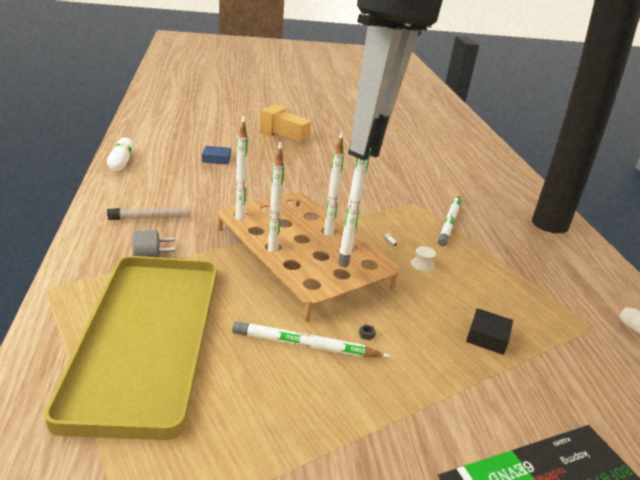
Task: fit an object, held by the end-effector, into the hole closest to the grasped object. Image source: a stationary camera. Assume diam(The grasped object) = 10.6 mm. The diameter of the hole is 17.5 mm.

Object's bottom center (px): [343, 265]
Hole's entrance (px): [341, 274]
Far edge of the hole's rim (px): [342, 268]
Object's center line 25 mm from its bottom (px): [347, 241]
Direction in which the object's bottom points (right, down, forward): [-0.14, 0.88, 0.44]
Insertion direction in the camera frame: [-0.10, 0.84, 0.53]
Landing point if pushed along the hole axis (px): [341, 276]
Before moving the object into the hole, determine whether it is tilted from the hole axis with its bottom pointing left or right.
Left
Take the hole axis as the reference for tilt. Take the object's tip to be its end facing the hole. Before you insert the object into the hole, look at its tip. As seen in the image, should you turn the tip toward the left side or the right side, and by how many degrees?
The right side, 1.9 degrees
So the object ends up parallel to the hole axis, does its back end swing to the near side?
Yes
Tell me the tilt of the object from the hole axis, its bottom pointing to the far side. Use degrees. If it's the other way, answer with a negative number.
-5.7
